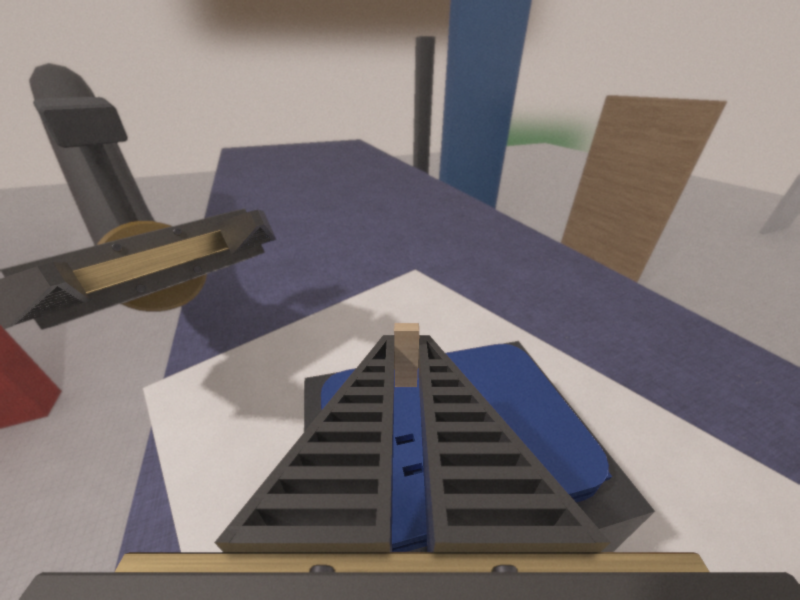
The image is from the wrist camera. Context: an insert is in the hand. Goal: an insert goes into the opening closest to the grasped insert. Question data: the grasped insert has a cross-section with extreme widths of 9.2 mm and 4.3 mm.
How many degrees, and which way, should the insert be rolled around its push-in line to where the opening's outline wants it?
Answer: 13° counterclockwise.
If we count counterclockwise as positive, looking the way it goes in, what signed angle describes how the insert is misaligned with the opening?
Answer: -13°
